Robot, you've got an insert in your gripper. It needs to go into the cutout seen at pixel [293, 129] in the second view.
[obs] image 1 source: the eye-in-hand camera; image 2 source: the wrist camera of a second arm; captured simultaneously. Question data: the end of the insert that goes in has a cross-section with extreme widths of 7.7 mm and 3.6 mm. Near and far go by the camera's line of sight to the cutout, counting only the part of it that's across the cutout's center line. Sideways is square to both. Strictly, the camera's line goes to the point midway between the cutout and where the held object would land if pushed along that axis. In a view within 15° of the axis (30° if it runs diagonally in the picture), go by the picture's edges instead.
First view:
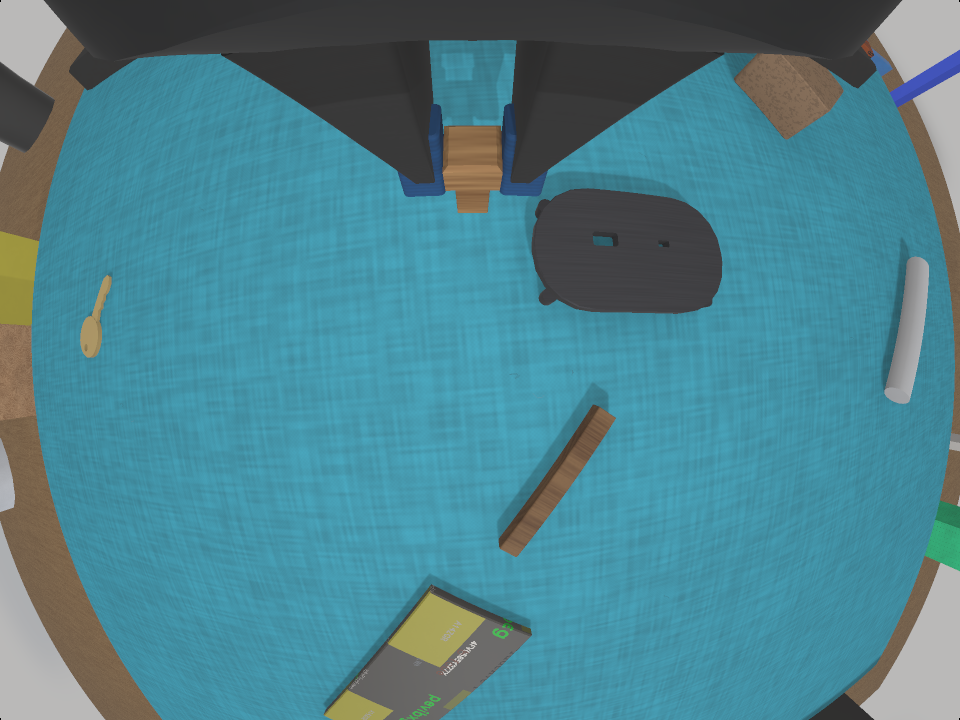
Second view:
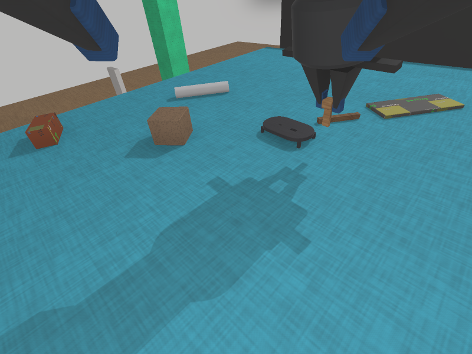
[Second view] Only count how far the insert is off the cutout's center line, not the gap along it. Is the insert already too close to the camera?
Yes

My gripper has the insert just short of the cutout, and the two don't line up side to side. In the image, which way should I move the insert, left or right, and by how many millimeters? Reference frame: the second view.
Left, 35.3 mm

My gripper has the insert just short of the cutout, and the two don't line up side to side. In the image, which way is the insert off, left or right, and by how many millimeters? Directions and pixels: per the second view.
Right, 35.3 mm
